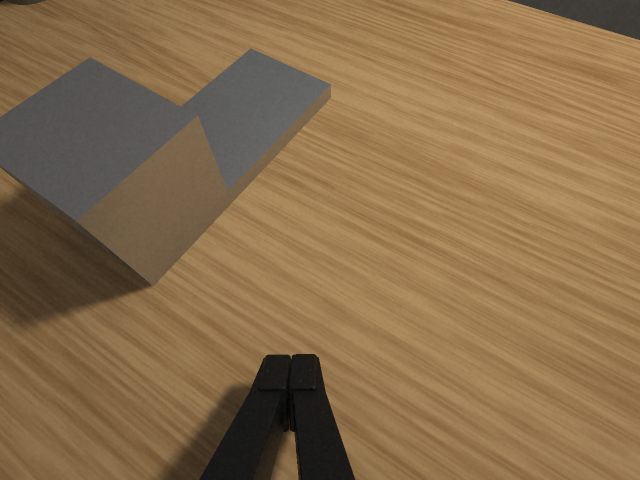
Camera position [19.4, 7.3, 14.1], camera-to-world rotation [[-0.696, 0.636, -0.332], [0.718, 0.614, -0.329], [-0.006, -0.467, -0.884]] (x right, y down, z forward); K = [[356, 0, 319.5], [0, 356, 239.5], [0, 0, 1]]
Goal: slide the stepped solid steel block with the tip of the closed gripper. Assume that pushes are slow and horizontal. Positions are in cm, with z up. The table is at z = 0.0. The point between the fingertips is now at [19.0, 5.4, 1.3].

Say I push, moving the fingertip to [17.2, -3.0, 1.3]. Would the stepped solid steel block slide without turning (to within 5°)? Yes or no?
Yes
